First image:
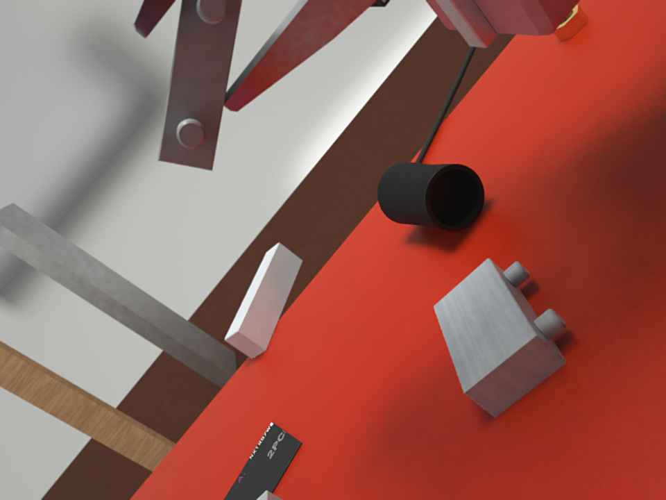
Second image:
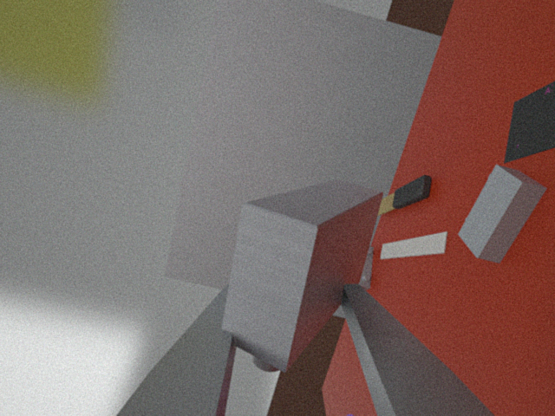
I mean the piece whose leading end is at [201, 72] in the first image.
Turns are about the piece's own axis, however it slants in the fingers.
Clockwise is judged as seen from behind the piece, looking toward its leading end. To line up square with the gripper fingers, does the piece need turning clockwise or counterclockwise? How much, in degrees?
Counterclockwise, 28°
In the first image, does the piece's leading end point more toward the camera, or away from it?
Toward
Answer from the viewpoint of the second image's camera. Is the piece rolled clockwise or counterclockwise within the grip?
Clockwise
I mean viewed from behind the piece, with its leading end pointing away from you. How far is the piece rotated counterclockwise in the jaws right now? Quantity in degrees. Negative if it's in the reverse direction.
-28
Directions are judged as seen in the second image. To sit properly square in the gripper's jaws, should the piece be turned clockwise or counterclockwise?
Counterclockwise
